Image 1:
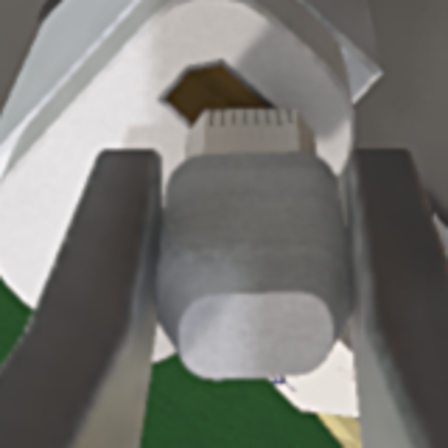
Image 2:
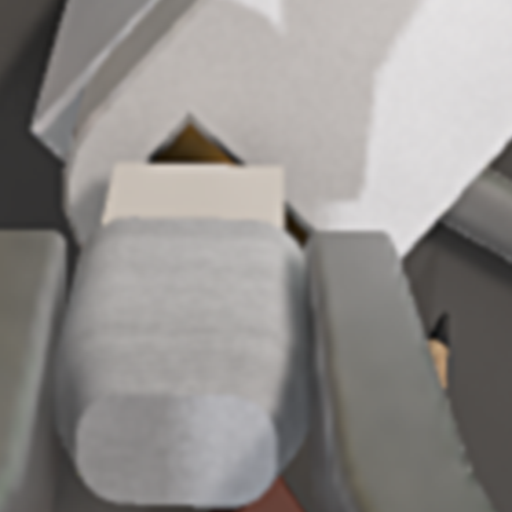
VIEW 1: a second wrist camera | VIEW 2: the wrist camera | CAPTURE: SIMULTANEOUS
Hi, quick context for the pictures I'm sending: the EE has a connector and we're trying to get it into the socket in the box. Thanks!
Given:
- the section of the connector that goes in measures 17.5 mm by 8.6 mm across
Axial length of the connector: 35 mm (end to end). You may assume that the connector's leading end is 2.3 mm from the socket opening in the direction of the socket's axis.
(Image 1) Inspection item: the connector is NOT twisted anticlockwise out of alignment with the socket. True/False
False
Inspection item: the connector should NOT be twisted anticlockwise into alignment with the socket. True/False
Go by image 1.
True
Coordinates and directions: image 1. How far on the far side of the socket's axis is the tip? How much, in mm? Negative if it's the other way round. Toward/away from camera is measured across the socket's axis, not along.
1.7
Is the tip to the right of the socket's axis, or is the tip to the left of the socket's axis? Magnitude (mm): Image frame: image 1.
right, 2.6 mm
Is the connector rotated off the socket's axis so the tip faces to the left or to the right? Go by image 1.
left
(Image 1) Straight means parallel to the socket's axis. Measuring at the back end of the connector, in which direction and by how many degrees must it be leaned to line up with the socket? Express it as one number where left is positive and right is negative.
+2°
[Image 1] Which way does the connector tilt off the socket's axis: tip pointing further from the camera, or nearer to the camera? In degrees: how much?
0°
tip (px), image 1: (250, 139)
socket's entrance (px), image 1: (232, 118)
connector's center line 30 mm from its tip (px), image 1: (255, 297)
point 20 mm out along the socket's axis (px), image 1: (227, 209)
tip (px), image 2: (198, 205)
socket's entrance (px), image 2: (222, 209)
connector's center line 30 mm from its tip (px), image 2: (180, 402)
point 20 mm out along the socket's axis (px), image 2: (221, 330)
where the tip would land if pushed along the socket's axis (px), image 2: (199, 193)
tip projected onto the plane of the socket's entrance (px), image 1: (250, 130)
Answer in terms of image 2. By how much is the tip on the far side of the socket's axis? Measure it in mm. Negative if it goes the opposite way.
-1.7
